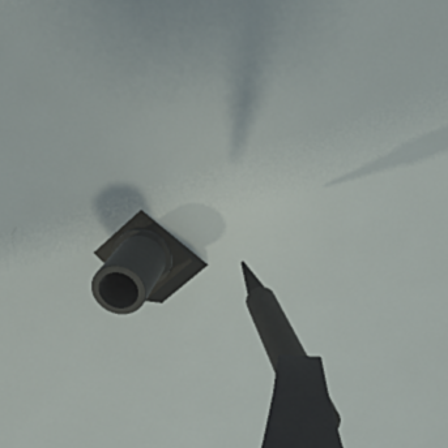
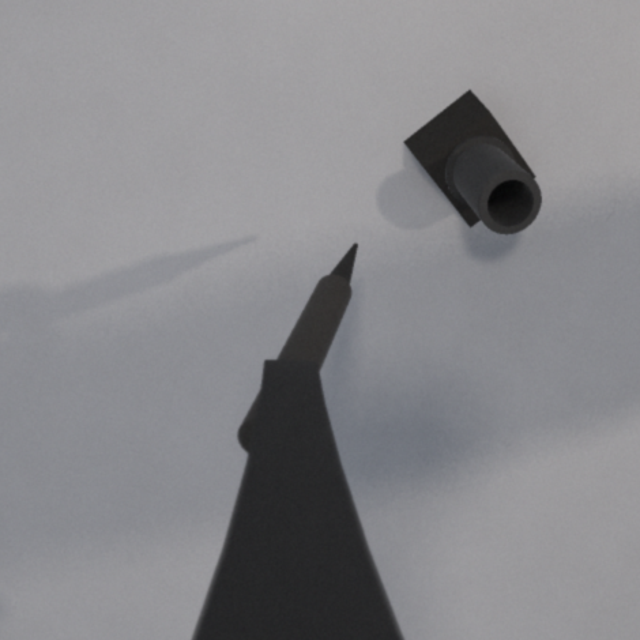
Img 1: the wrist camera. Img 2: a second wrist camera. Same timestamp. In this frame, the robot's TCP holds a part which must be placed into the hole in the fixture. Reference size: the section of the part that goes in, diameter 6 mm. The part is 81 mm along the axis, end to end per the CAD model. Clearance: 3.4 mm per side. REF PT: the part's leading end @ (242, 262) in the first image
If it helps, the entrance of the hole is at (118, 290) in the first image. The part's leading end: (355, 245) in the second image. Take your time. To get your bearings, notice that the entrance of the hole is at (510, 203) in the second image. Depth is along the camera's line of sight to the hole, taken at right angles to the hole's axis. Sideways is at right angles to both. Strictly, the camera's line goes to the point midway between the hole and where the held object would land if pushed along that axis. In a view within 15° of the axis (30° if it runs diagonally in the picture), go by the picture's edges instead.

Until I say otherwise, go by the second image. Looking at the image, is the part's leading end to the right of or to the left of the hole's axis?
Left
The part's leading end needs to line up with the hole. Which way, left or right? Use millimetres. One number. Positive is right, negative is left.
+40
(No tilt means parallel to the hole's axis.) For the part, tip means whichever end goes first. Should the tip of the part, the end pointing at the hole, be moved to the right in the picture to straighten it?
No
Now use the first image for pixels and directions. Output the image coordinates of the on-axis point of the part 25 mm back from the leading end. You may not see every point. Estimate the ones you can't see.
(259, 297)
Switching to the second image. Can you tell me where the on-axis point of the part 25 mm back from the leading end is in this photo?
(335, 287)
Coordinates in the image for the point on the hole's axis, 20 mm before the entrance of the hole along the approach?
(536, 231)
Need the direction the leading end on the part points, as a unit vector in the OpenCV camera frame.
[0.26, -0.40, 0.88]
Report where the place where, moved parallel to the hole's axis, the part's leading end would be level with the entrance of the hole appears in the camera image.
(355, 242)
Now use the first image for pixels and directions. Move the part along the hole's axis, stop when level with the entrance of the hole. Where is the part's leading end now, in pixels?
(243, 260)
